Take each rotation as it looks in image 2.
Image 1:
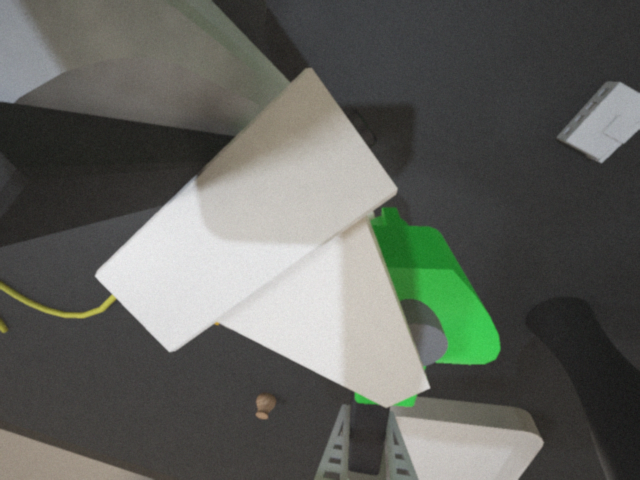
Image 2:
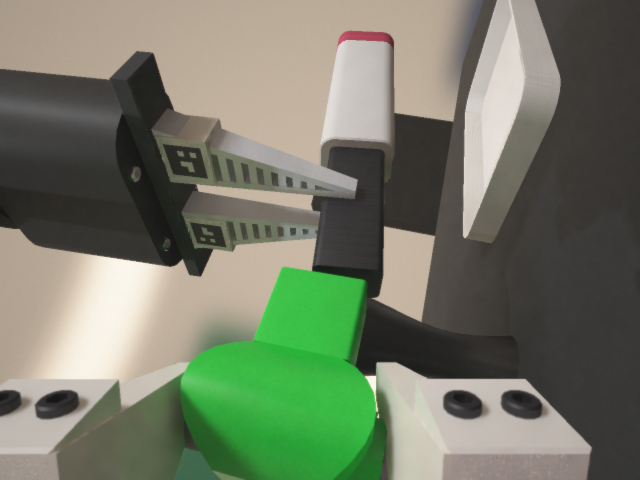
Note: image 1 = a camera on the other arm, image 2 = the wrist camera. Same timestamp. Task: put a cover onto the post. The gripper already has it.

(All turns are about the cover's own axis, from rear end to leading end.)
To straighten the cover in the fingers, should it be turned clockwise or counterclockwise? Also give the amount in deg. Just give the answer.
clockwise, 3°
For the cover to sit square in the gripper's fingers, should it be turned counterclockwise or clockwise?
clockwise
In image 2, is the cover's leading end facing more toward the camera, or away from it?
away
